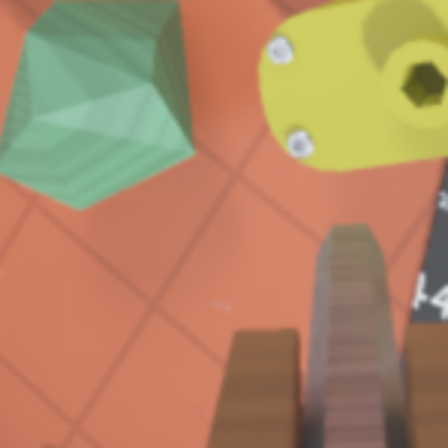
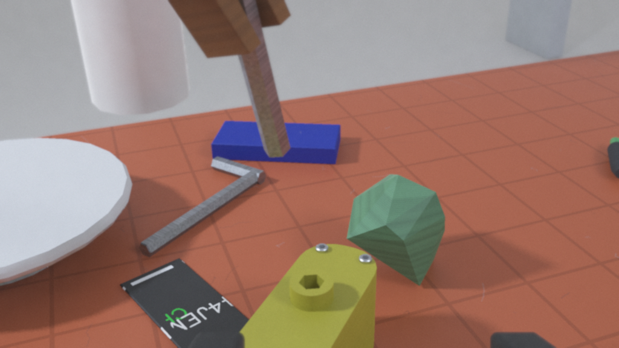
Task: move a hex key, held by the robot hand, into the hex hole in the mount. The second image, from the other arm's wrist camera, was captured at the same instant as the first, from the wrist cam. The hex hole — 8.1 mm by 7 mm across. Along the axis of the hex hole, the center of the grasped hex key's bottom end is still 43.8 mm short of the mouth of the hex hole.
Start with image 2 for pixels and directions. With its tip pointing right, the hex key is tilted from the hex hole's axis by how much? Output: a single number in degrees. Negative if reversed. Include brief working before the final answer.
Tip at (277, 150)
30 mm back along its center line: (255, 64)
If it were straight, that would be at (272, 47)
The difference has a component of 16.7 px left
At about 3.9 px/mm, that's 16.7 / 3.9 = 4.3 mm
Its back end leans asin(4.3 / 30) = 8° that way, so its tip points right
Answer: 8
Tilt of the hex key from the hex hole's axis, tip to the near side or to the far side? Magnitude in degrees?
far side, 17°
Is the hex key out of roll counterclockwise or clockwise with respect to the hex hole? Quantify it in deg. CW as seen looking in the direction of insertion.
clockwise, 11°
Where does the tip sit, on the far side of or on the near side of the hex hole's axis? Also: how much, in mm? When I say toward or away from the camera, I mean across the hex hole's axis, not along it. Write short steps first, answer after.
Image 2: tip at (277, 150), hex hole at (311, 281)
Image 1: tip at (350, 252), hex hole at (423, 84)
Let g be the gap along the axis, d the offset away from image 2's camera, and s the offset to the right in image 2
s ≈ -8.7 mm
In image 2 it looks 37.2 mm out along the axis: 0.79 g + 0.61 d + 0.02 s = 37.2
In image 1 it looks 18.6 mm out along the axis: 0.32 g + 0.95 d - 0.06 s = 18.6
Solving: g = 44.1 mm, d = 4.2 mm
Answer: far side, 4.2 mm
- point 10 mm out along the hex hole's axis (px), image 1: (407, 99)
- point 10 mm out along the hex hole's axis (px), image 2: (310, 255)
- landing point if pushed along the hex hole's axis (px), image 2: (283, 273)
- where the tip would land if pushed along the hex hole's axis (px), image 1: (436, 146)
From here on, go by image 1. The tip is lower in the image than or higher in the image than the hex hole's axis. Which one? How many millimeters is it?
lower, 9.6 mm
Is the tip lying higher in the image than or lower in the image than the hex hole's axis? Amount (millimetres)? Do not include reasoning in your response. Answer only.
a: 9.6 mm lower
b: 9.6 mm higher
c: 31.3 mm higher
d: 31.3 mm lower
a
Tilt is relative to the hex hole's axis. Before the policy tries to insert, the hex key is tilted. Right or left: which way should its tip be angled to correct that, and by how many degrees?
Right, 18 degrees
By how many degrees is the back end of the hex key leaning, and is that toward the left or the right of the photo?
18°, toward the right.
